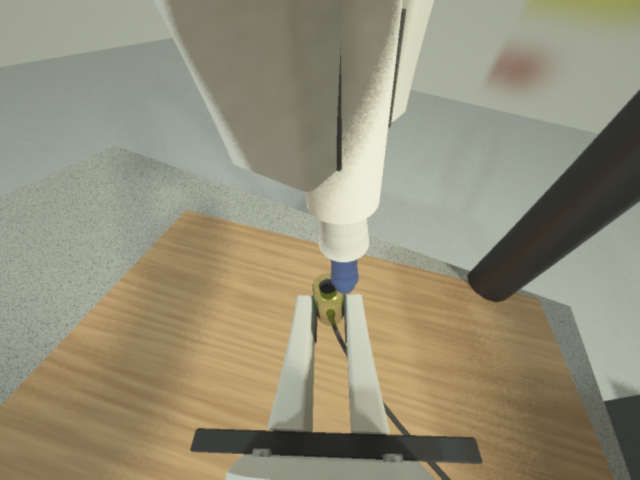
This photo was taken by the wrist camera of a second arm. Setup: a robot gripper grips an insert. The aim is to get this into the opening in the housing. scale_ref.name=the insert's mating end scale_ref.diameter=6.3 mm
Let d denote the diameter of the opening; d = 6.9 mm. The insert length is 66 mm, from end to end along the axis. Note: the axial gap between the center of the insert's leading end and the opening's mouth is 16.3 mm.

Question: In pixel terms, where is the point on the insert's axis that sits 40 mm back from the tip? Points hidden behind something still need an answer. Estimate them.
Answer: (341, 178)

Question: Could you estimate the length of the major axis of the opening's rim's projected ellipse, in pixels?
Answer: 17 px

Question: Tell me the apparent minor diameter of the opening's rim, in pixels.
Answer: 15 px

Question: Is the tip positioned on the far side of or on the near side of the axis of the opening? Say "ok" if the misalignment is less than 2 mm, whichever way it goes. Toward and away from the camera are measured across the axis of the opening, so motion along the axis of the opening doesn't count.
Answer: Near side

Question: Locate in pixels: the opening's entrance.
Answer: (327, 285)

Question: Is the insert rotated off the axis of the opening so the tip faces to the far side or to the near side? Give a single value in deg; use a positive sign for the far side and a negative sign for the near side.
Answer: +0.8

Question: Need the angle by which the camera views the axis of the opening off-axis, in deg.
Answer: 31.7 degrees

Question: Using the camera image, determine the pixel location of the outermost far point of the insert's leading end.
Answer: (344, 277)

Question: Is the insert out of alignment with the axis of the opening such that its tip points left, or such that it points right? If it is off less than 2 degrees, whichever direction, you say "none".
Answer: none

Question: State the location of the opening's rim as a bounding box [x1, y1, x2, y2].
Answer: [319, 278, 336, 293]

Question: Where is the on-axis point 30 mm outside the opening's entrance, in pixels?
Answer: (322, 233)

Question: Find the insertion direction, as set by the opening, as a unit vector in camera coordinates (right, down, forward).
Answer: [0.08, 0.67, 0.74]

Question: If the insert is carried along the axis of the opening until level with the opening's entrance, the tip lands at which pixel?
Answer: (345, 309)

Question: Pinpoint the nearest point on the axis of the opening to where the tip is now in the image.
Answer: (325, 260)

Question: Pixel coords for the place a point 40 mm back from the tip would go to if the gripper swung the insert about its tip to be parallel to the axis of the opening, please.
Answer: (343, 176)

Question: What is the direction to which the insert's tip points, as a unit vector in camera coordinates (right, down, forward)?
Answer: [0.09, 0.66, 0.74]

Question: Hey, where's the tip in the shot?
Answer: (344, 285)
